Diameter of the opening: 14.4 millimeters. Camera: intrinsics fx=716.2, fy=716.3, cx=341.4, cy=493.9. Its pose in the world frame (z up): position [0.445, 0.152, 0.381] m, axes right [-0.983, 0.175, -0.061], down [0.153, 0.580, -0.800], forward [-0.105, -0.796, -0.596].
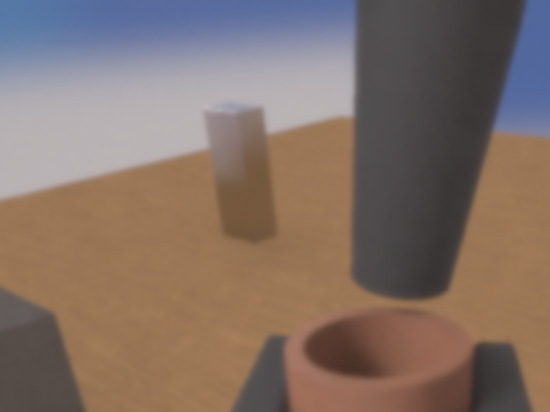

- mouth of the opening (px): (377, 343)
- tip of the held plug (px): (400, 278)
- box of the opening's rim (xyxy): [302, 313, 453, 378]
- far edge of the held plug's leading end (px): (400, 258)
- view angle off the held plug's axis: 67°
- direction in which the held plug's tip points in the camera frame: [-0.08, 0.76, 0.65]
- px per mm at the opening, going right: 10.5
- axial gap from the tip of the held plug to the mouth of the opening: 0.002 m
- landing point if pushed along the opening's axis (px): (400, 300)
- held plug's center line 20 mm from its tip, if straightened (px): (399, 54)

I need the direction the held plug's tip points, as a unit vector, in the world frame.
[0.13, -0.09, -0.99]

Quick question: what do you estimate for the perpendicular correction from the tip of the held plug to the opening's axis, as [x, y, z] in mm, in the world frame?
[4.6, 9.7, 0.0]

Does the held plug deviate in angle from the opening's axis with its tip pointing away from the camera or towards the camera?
away

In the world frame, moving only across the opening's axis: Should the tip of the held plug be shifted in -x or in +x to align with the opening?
+x

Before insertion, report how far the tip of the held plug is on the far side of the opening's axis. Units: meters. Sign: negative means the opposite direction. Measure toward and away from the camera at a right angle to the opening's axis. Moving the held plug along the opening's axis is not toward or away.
0.010

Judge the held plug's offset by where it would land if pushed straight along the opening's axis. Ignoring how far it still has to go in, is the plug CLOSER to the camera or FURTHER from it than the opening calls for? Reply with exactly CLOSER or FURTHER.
FURTHER

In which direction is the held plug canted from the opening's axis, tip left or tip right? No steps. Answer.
left

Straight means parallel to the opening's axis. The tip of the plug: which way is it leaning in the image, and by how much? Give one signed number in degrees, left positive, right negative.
8°

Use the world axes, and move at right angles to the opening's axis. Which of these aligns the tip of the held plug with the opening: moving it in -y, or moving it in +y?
+y

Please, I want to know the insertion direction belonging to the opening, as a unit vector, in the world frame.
[0.01, 0.00, -1.00]
